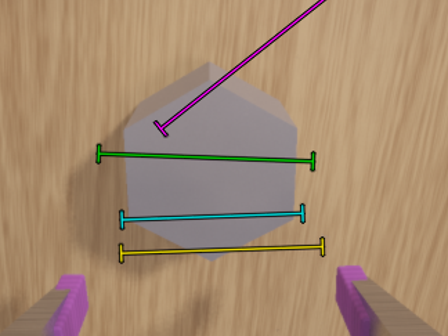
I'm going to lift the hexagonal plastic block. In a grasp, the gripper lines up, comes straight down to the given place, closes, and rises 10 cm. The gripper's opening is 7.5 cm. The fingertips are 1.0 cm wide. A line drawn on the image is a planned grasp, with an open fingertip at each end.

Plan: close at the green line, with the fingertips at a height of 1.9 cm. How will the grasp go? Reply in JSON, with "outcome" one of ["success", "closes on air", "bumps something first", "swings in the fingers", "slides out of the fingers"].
{"outcome": "success"}
